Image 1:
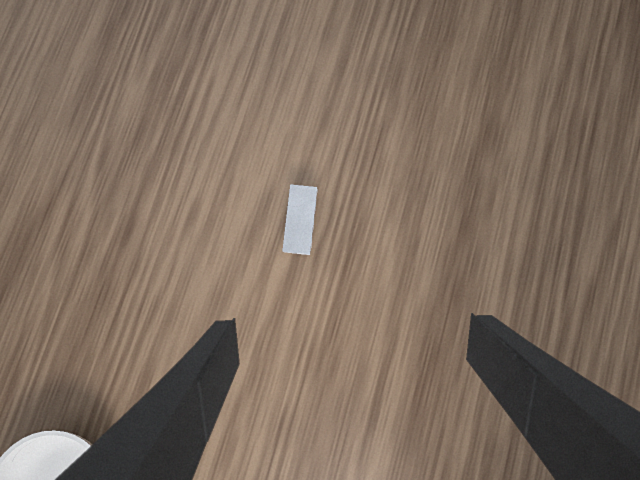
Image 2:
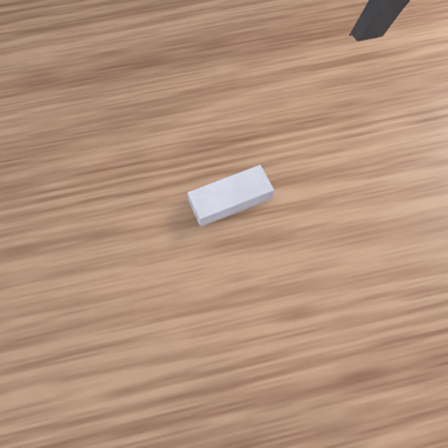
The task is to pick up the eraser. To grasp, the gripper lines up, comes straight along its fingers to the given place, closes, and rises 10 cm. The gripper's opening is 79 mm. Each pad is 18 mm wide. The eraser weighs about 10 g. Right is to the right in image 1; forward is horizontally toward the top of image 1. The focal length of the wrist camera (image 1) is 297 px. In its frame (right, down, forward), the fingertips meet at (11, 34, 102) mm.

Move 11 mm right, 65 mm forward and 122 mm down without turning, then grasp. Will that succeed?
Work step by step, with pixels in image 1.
Open fingertips: (298, 218) and (400, 216)
Their height above the table: 11 mm
Way in: a finger hits the eraser at (298, 230).
Answer: No
